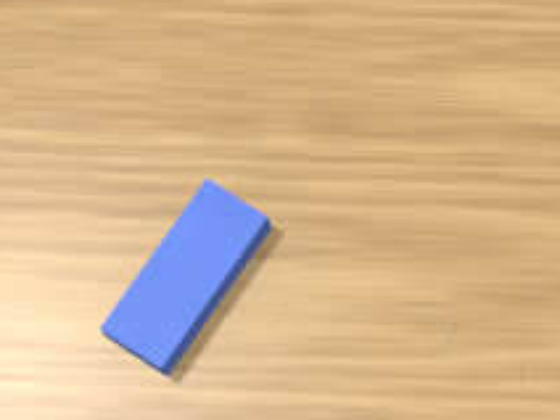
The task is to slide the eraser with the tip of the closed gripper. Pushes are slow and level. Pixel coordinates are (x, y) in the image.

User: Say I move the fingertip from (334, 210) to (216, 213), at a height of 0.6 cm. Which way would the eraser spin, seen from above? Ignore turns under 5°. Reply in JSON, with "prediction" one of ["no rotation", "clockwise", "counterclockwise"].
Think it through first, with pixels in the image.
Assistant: In the image, it goes mostly left.
The center of mass is at (187, 277).
The push's line passes above the center of mass.
Pushing left, above the center of mass, turns it counterclockwise.
Answer: {"prediction": "counterclockwise"}
